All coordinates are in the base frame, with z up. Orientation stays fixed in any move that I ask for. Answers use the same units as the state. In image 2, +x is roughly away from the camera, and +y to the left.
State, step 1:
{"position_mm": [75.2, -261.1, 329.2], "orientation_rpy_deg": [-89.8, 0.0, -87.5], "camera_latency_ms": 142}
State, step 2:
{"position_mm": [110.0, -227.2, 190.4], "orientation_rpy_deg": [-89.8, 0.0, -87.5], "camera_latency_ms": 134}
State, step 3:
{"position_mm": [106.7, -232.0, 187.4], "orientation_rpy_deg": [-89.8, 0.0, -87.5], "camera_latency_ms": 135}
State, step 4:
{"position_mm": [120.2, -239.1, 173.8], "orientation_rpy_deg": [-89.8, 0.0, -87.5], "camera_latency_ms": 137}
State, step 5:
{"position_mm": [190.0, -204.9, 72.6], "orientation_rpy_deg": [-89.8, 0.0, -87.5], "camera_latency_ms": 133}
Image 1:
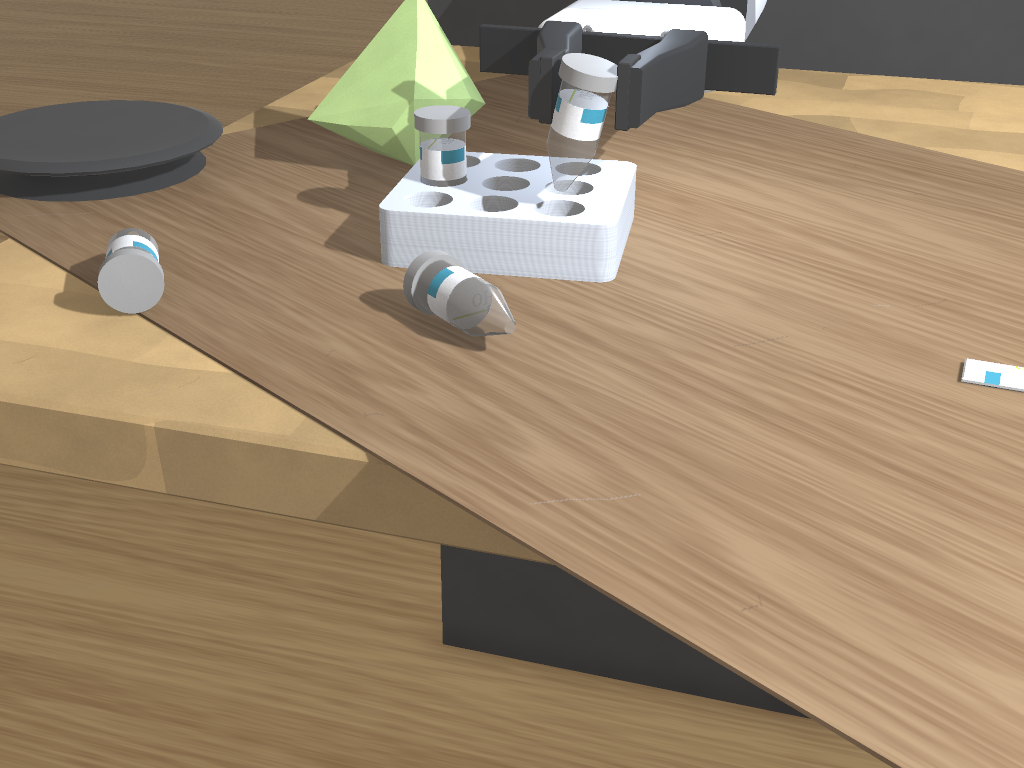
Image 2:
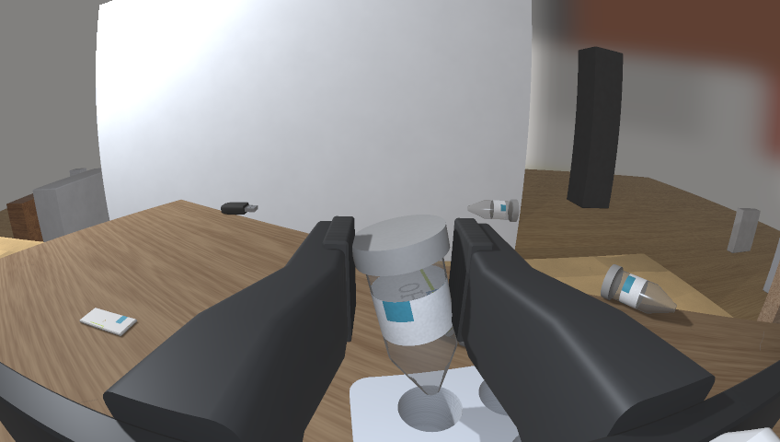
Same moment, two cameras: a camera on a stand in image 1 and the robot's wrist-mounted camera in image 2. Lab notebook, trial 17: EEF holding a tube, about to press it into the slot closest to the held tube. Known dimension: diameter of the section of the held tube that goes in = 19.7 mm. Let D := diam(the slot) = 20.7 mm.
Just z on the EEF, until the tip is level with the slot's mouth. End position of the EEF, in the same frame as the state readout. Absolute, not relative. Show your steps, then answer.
Now at [190.0, -204.9, 72.6]
Move by [0.0, 0.0, -8.1]
x: 190.0 + 0.0 = 190.0
y: -204.9 + 0.0 = -204.9
z: 72.6 - 8.1 = 64.5
Answer: [190.0, -204.9, 64.5]

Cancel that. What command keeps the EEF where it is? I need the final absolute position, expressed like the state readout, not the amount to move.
[190.0, -204.9, 72.6]

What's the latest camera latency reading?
133 ms
